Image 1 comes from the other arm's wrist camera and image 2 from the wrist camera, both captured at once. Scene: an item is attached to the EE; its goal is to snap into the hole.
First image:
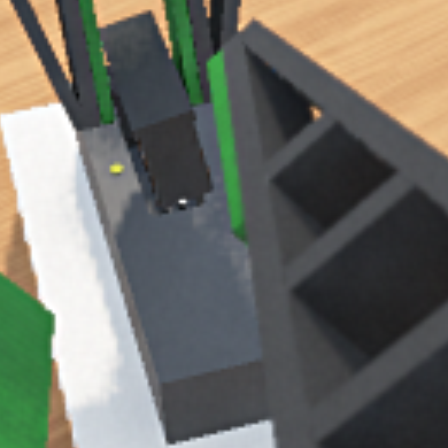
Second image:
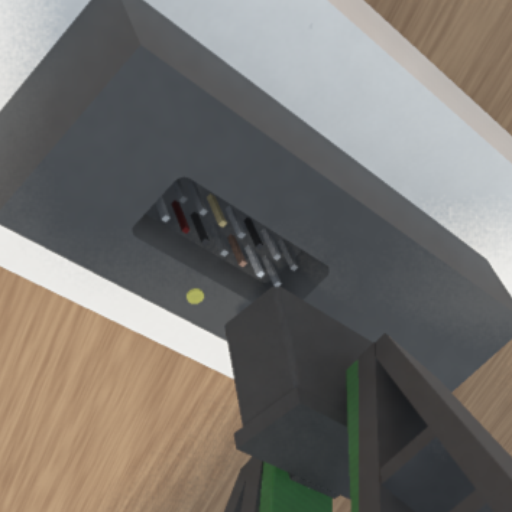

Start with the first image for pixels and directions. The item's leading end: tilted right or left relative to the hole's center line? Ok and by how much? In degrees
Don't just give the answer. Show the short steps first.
Leading end at [169, 150]
10 mm back along its center line: [153, 102]
If it were straight, that would be at [164, 100]
The difference has a component of 11.0 px left
At about 6.73 px/mm, that's 11.0 / 6.73 = 1.6 mm
Its rear end leans asin(1.6 / 10) = 9° that way, so its leading end points right
=> 9 deg right

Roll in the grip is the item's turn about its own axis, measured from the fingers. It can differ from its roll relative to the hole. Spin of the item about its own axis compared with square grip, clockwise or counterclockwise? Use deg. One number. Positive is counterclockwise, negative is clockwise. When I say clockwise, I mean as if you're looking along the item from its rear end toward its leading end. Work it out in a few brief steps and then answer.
Across its leading end, its midline runs from [143, 159] to [195, 141]
Square in the fingers, that would run from [143, 159] to [195, 141]
So it's rolled about 0°
=> 0

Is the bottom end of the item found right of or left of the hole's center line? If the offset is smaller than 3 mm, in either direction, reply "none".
none

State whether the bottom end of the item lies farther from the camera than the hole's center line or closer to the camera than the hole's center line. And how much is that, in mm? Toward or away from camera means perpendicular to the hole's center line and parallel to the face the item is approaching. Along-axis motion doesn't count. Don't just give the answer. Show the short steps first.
The first image: leading end at [169, 150], hole at [160, 160]
The second image: leading end at [321, 346], hole at [236, 252]
Let g be the gap along the axis, d the offset away from the first image's camera, and s the offset to the right in the first image
s ≈ 1.6 mm
In the first image it looks 1.4 mm out along the axis: 0.74 g + 0.67 d = 1.4
In the second image it looks 13.7 mm out along the axis: 0.66 g - 0.71 d - 0.24 s = 13.7
Solving: g = 10.8 mm, d = -9.8 mm
=> 9.8 mm closer

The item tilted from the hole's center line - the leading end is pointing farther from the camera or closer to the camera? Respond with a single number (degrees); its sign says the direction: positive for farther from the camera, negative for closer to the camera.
0
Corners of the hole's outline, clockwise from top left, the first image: [117, 120], [169, 109], [206, 204], [150, 217]
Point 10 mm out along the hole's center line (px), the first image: [155, 114]
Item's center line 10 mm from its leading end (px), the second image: [338, 414]
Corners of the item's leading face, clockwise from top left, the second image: [220, 325], [275, 281], [413, 365], [361, 401]
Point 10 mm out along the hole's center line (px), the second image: [260, 307]
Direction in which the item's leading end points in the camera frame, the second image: [-0.21, -0.79, 0.58]
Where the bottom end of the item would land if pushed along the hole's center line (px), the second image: [293, 287]
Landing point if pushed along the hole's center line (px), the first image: [174, 200]

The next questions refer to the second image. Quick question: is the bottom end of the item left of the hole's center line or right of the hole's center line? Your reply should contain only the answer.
Right

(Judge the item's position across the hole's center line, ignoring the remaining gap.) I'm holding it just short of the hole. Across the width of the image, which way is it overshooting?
To the right.
